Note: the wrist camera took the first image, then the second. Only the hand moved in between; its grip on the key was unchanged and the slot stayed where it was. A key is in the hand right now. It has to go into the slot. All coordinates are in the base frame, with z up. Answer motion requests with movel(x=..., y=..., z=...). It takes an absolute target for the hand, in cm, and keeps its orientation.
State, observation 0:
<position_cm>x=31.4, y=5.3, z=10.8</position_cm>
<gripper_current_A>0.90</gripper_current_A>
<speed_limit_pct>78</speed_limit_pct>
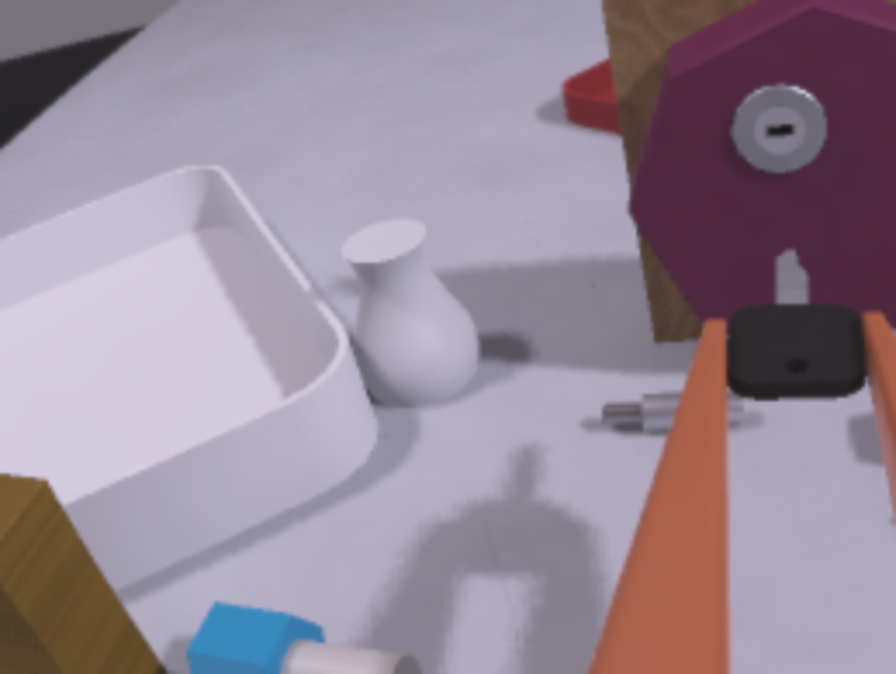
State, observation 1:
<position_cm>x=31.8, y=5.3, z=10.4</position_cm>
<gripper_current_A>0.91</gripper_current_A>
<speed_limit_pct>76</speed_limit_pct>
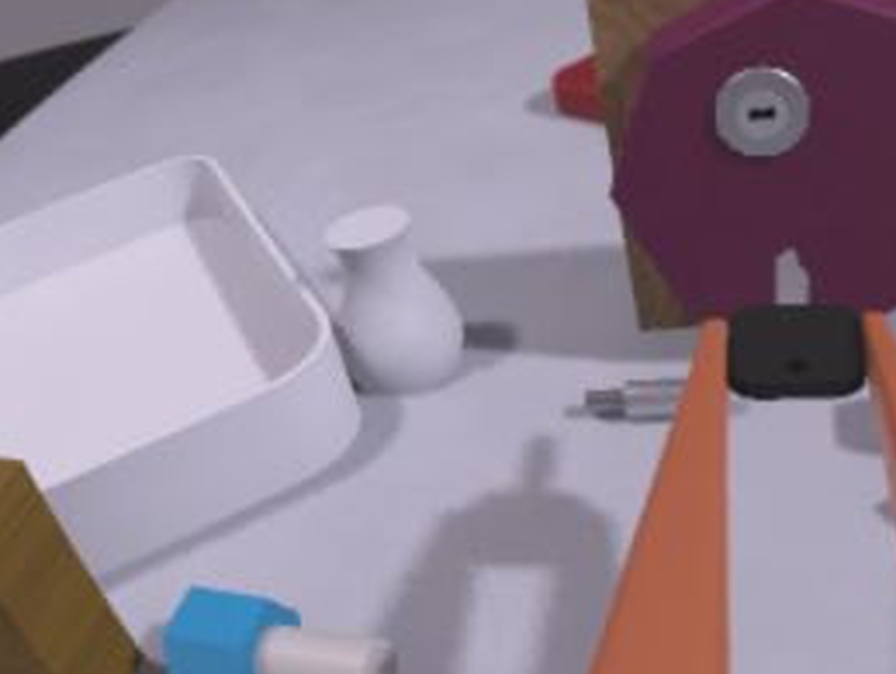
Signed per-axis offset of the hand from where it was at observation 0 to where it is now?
x=0.4, y=0.0, z=-0.4
